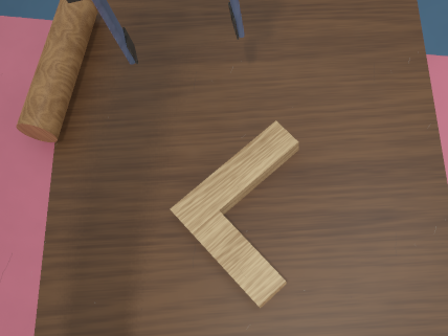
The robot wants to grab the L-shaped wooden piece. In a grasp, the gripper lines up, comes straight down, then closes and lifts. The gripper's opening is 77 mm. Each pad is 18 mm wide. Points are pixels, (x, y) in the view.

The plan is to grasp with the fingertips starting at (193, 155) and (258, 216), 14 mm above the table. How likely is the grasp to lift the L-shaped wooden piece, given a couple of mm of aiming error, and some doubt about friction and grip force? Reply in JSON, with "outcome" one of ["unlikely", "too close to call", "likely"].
{"outcome": "too close to call"}
